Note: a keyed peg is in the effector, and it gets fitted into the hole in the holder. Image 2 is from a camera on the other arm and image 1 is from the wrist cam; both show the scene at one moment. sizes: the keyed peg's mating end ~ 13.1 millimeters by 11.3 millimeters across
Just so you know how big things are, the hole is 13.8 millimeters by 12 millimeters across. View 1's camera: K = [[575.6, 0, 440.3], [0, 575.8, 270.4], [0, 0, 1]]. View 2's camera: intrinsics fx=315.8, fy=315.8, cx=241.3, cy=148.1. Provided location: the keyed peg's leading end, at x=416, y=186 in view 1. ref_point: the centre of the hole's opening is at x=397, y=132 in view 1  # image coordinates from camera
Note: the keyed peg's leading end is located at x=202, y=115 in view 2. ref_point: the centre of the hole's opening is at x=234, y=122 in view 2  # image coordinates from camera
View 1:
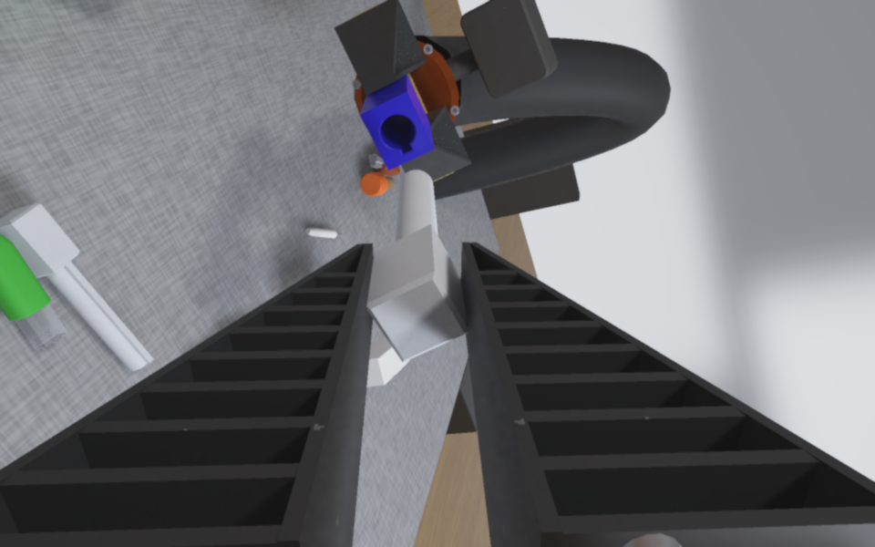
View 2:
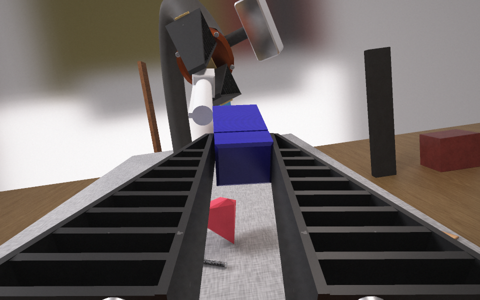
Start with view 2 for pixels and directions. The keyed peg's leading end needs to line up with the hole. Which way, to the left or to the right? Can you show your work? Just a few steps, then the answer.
Leading end at x=202, y=115, hole at x=234, y=122
Gap along the axis ≈ 13.8 mm
Pushed straight in, it lands at x=202, y=125
Its miss has a component of 32.5 px to the left
Scale that way ≈ 2.01 px/mm
Offset = 32.5 / 2.01 = 16.2 mm
=> right
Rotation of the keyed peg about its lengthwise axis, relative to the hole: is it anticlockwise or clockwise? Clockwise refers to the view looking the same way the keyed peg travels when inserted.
anticlockwise
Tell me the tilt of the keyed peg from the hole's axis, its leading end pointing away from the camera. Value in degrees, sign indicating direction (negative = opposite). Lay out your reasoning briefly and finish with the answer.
Leading end at x=202, y=115
50 mm back along its center line: x=203, y=90
If it were straight, that would be at x=203, y=90
The difference has a component of 0.9 px further from the camera
At about 1.45 px/mm, that's 0.9 / 1.45 = 0.6 mm
Its back end leans asin(0.6 / 50) = 1° that way, so its leading end points nearer to the camera
=> -1
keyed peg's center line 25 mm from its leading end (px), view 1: x=416, y=212
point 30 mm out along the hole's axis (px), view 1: x=396, y=154
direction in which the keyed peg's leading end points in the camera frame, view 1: [-0.04, -0.44, 0.90]
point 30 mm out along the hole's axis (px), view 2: x=230, y=103
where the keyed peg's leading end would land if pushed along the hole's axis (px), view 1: x=415, y=174
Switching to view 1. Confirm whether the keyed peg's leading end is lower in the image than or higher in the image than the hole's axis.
lower
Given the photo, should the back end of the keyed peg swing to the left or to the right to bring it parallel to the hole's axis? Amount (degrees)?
1 degree right
